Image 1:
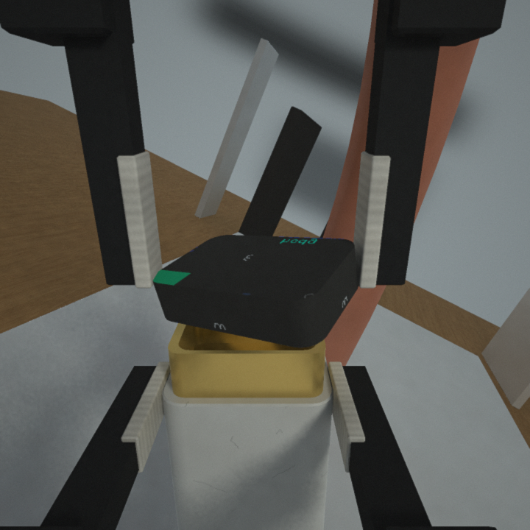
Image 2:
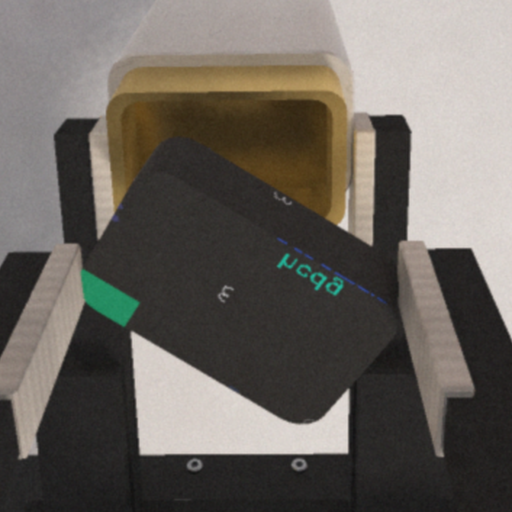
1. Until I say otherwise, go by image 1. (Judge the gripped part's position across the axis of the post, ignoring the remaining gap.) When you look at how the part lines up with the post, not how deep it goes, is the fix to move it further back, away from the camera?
Yes
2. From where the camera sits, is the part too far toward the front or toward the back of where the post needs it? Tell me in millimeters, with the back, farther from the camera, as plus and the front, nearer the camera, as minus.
-13.5 mm
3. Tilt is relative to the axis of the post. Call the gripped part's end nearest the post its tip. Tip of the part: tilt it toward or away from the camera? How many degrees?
Toward, 3°
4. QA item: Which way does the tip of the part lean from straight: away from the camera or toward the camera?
The tip leans 3° away from the camera.
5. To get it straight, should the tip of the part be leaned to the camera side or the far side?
Lean it 3° to the camera side.
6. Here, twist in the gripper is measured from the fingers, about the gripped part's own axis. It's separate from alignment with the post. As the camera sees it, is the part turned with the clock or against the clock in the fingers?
with
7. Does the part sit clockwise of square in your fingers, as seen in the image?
Yes
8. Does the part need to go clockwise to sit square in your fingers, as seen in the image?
No
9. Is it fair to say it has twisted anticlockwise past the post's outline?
No
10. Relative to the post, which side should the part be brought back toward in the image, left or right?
Left
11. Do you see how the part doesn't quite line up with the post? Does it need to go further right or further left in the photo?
It needs to go further left.
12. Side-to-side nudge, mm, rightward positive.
-3.9 mm
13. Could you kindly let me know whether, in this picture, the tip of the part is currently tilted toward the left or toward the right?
The tip is tilted toward the right.
